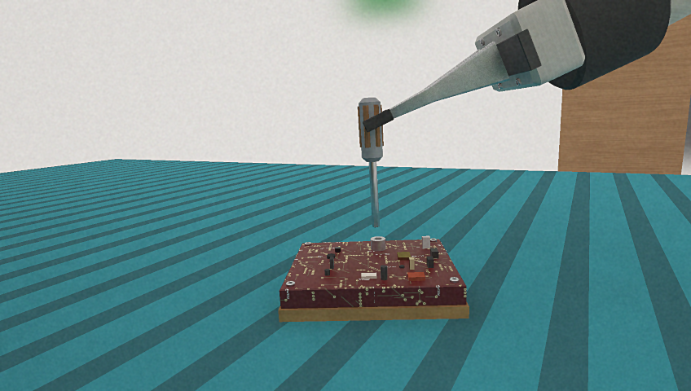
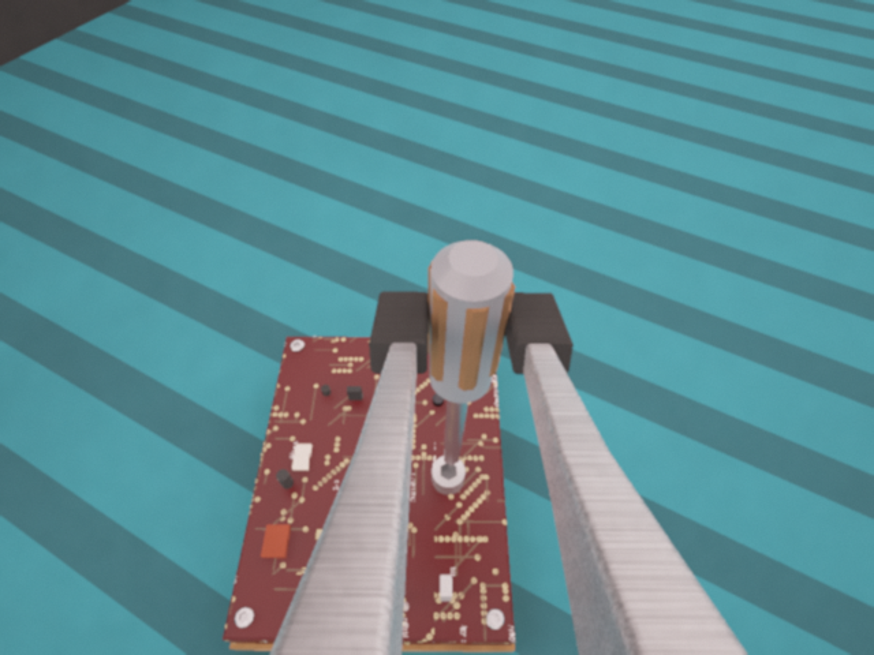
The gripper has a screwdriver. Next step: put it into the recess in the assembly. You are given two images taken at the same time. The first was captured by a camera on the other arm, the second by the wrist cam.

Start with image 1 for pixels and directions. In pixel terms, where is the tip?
(376, 226)
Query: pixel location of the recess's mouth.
(377, 238)
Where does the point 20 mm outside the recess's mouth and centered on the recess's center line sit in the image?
(377, 211)
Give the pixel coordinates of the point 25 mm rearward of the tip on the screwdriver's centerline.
(374, 191)
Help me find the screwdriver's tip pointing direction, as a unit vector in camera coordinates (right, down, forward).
[0.07, 0.98, 0.18]
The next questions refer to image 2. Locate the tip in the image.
(451, 457)
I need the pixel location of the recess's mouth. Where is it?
(448, 471)
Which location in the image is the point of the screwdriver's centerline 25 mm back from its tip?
(455, 421)
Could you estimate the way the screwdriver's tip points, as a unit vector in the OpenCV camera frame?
[-0.02, 0.60, 0.80]
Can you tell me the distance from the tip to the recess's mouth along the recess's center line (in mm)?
9 mm
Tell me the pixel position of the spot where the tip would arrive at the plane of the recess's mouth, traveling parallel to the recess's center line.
(450, 468)
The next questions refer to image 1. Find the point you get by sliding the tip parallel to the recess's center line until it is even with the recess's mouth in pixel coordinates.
(376, 238)
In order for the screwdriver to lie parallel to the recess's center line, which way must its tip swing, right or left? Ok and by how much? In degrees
Left, 1 degree
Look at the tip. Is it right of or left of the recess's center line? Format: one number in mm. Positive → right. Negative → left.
-1
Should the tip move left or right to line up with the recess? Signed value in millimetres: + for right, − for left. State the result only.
1
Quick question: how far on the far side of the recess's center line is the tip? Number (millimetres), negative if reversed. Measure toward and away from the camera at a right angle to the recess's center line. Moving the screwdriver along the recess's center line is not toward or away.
1
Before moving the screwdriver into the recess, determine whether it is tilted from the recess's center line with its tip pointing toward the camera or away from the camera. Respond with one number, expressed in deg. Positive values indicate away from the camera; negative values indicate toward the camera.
-1
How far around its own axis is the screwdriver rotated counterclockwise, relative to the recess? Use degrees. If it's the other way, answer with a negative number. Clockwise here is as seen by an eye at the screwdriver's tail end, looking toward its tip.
0
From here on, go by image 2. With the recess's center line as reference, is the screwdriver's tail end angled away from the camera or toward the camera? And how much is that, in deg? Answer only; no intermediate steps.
Away, 1 degree
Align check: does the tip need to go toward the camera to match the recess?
Yes
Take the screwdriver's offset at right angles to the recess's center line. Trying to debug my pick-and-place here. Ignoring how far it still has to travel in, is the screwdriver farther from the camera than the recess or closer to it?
Farther
